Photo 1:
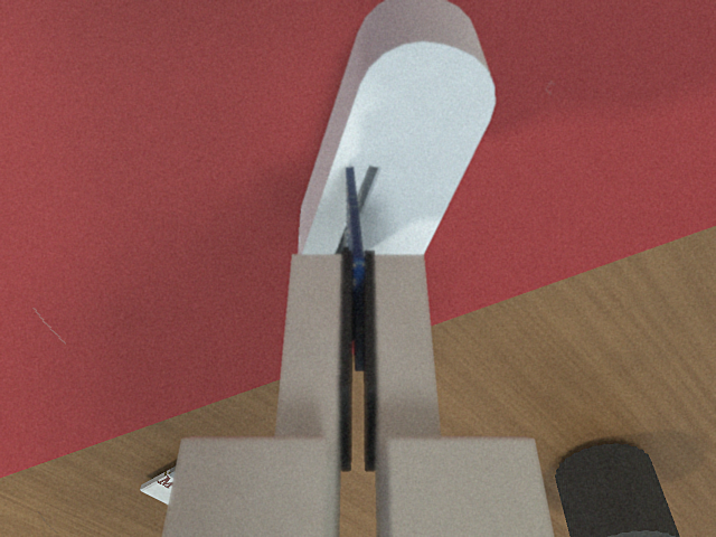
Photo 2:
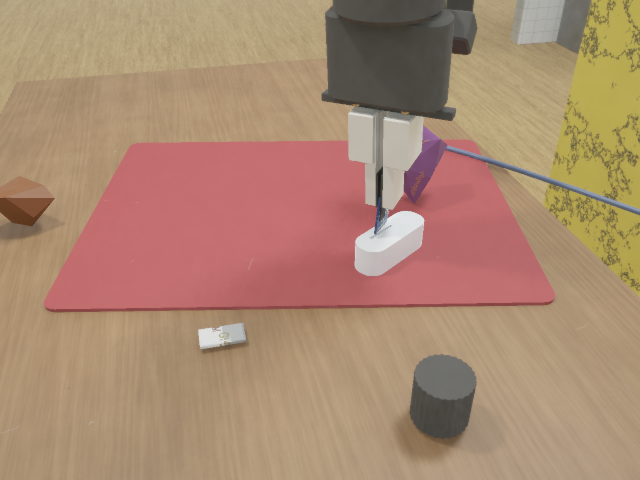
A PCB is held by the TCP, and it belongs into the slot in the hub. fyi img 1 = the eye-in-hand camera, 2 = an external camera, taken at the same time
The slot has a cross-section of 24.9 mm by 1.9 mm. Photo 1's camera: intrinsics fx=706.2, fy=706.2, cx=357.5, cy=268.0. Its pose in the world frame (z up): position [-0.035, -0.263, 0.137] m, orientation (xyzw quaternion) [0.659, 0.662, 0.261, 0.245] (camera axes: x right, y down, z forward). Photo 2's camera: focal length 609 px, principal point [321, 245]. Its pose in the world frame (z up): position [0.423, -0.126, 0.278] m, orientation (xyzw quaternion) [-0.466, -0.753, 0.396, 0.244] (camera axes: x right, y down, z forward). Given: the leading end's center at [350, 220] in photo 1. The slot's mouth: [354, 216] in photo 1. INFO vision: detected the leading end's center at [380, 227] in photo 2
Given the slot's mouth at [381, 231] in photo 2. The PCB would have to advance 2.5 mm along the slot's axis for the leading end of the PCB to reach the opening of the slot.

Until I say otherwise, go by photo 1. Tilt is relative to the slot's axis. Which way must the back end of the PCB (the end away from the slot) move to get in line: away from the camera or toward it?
Away from the camera
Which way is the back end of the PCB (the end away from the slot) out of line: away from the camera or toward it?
Toward it
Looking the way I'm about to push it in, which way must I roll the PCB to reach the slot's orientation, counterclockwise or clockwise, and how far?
Clockwise, 18°.
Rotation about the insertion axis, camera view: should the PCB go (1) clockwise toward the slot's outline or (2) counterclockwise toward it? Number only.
1
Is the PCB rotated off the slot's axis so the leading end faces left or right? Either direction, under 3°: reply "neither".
neither
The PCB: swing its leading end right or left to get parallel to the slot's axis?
right
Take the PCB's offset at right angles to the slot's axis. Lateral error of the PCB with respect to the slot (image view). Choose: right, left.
Left
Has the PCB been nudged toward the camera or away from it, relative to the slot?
Toward it
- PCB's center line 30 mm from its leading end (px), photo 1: [359, 315]
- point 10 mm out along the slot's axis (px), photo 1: [355, 248]
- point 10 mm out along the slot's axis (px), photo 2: [381, 220]
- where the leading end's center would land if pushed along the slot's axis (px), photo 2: [380, 230]
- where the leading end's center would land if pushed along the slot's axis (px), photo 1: [350, 213]
